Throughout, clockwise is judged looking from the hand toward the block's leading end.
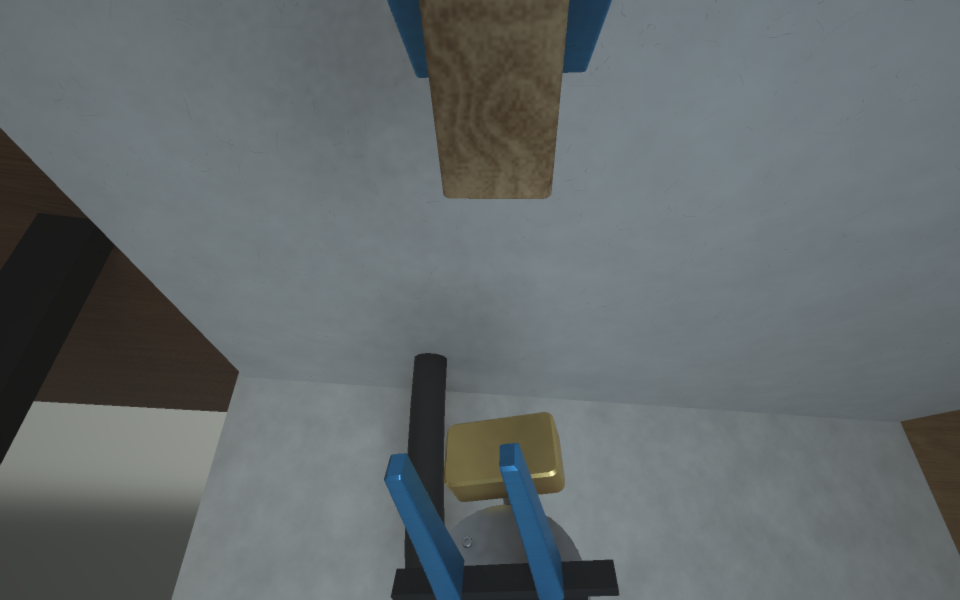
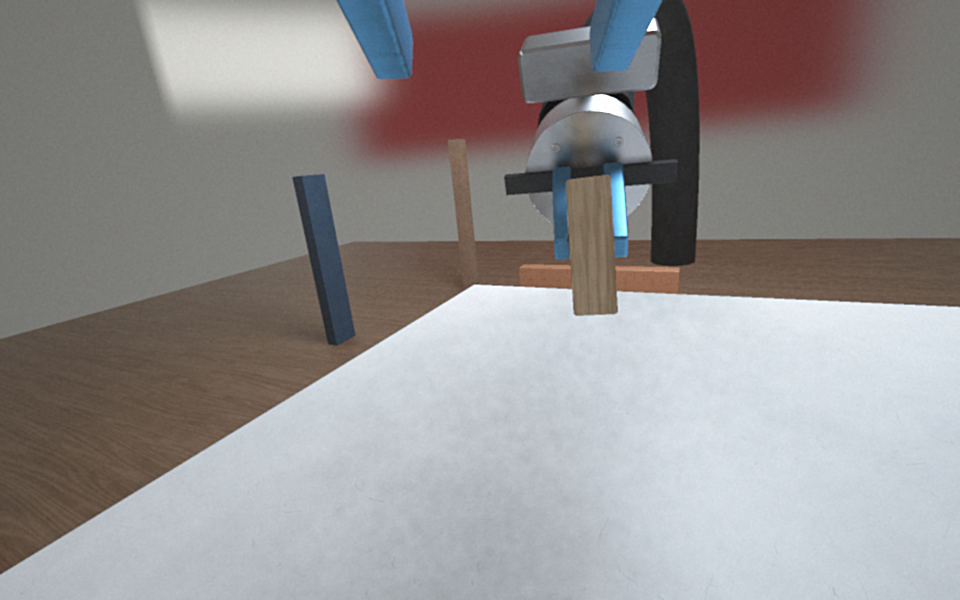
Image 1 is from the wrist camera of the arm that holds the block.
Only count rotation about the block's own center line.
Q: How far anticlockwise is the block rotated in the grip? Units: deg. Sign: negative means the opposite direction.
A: -2
